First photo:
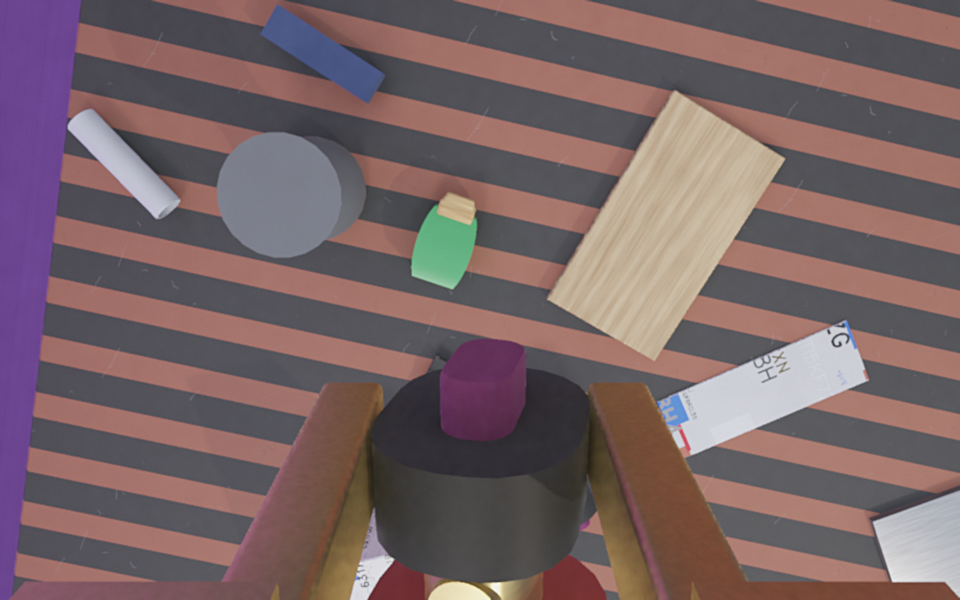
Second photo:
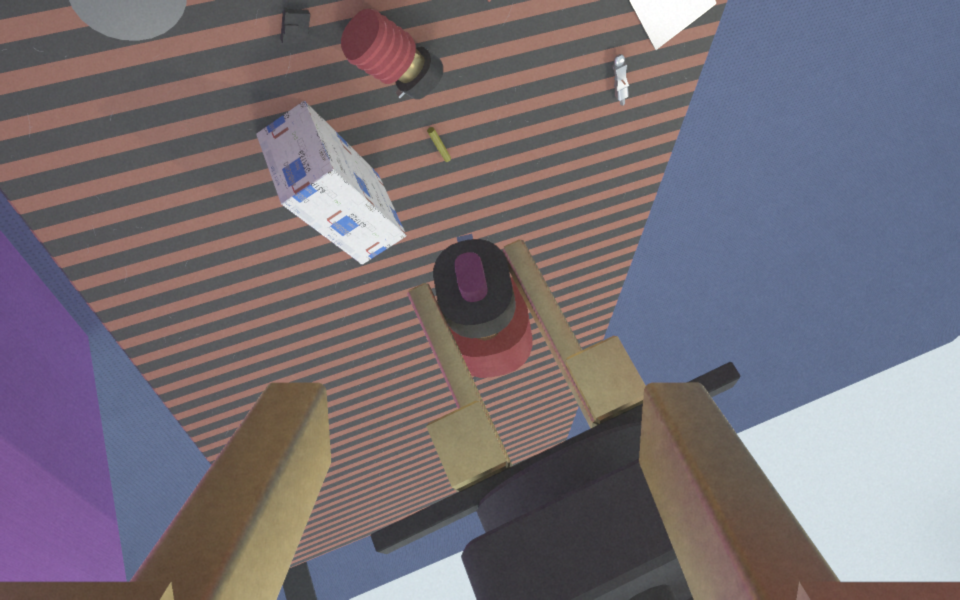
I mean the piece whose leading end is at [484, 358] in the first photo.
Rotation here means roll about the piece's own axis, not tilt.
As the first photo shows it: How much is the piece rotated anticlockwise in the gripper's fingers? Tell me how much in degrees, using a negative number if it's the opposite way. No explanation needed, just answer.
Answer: -13.7
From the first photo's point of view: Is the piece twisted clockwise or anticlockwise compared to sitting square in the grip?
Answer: Clockwise
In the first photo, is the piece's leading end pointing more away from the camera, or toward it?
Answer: Toward
